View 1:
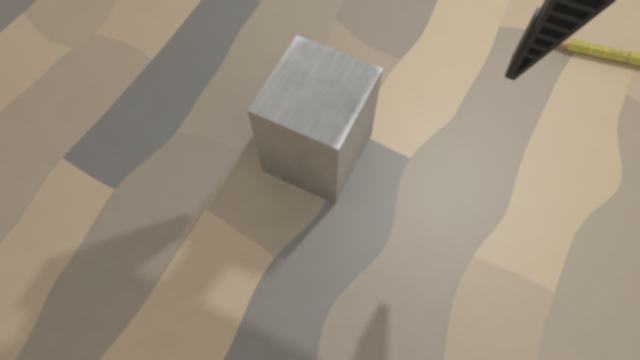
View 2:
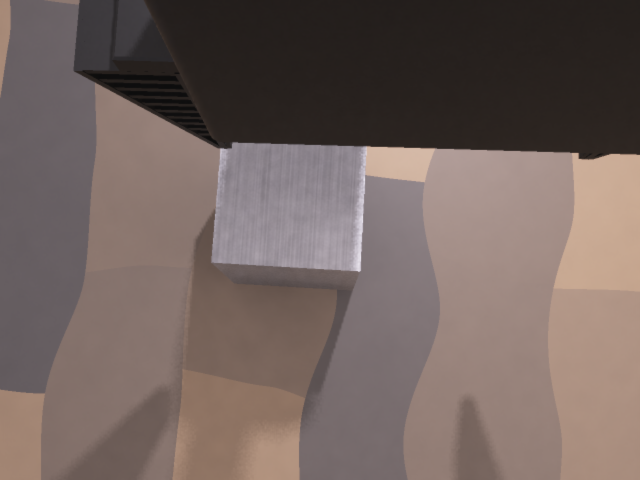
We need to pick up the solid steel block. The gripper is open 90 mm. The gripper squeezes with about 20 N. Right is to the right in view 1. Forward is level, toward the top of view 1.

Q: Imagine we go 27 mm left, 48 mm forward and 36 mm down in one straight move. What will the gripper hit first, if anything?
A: Nothing
